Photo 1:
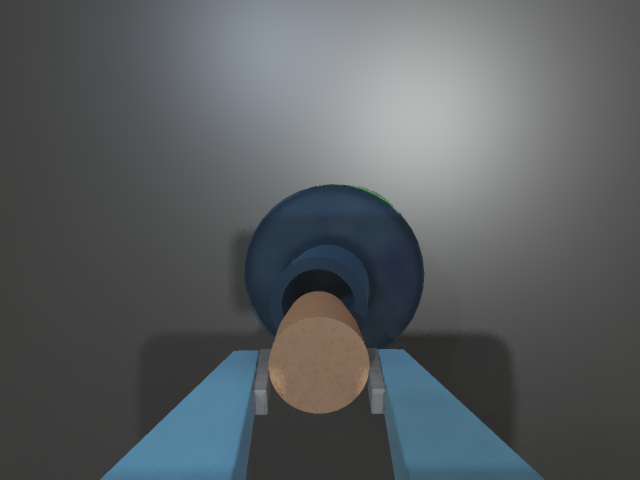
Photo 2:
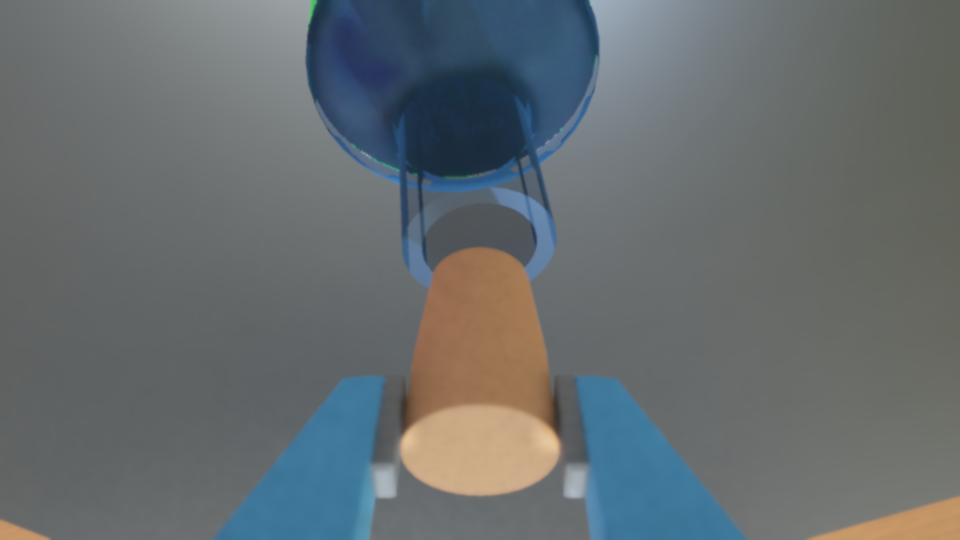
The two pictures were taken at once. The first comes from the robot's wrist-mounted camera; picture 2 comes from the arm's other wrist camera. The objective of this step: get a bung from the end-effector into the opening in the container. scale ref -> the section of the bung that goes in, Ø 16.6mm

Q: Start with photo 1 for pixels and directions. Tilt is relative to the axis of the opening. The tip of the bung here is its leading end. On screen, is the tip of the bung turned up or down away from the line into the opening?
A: up
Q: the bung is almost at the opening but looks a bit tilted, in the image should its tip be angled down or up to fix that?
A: its tip should be angled down.
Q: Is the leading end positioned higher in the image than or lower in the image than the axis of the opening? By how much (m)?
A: Lower, 0.0016 m
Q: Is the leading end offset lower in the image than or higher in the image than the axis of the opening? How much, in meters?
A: Lower, 0.0016 m
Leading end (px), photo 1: (318, 321)
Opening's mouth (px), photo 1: (318, 305)
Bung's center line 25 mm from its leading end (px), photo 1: (318, 361)
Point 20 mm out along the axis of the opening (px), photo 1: (308, 325)
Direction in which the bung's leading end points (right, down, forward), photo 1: [-0.01, -0.15, 0.99]
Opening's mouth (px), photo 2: (479, 247)
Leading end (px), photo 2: (479, 284)
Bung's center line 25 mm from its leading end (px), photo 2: (479, 436)
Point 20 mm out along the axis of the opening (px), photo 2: (495, 354)
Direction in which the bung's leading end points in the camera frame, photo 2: [0.00, -0.68, 0.74]
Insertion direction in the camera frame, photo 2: [-0.10, -0.72, 0.69]
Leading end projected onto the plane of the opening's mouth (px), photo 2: (473, 239)
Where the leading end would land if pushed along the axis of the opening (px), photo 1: (322, 312)
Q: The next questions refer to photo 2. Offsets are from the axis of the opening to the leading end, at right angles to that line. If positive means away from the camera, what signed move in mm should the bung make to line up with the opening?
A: +1.7 mm
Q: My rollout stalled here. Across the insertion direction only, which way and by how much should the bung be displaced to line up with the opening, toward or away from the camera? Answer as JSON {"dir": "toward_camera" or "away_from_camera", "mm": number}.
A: {"dir": "away_from_camera", "mm": 1.7}
